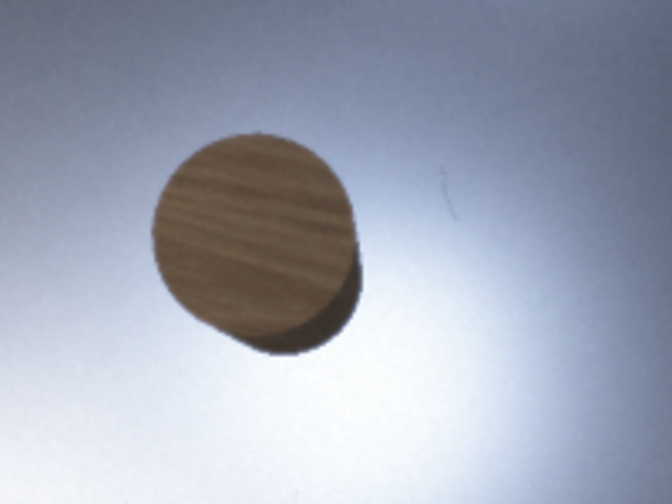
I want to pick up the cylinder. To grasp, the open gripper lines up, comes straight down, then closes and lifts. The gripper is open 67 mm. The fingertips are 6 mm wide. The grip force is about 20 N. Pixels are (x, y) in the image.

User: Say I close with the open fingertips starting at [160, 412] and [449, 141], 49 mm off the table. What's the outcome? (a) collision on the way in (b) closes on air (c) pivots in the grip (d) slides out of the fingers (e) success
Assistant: e
